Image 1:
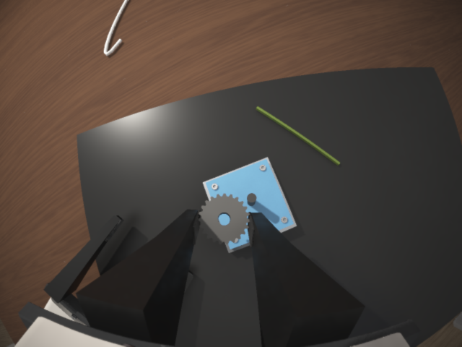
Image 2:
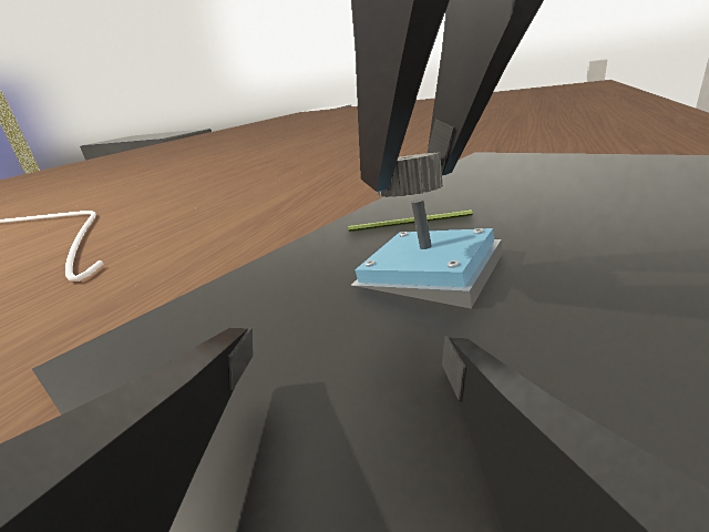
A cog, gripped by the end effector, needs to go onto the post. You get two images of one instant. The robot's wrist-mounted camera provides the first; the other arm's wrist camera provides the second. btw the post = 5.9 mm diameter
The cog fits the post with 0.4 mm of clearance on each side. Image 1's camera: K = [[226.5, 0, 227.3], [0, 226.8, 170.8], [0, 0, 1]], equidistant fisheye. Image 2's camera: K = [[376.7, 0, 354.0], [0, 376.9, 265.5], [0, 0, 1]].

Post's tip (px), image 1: [251, 197]
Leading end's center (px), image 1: [224, 219]
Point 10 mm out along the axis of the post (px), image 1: [252, 195]
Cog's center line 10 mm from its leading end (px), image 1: [224, 219]
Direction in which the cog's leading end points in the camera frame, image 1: [-0.02, 0.24, 0.97]
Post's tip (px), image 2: [417, 200]
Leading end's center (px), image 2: [409, 190]
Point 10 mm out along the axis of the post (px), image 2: [413, 179]
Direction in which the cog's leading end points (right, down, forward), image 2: [0.15, 0.94, 0.30]
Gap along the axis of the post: 10 mm
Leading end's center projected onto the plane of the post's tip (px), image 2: [414, 213]
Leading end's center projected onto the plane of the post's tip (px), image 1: [225, 220]

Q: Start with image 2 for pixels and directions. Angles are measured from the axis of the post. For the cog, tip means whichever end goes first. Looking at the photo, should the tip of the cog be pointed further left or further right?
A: It should be pointed further right.

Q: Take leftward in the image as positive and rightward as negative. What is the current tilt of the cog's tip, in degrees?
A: 4°

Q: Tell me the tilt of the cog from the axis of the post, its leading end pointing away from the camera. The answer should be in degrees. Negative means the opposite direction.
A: -4

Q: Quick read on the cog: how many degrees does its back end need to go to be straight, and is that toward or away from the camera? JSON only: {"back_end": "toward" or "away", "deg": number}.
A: {"back_end": "toward", "deg": 4}

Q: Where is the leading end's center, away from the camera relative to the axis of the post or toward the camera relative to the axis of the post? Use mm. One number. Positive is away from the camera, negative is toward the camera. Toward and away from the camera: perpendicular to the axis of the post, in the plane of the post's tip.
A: -21

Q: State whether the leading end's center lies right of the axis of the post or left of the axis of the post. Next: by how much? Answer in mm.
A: 2 mm left

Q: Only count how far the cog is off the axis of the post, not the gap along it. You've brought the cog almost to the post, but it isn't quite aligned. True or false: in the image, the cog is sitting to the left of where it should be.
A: True
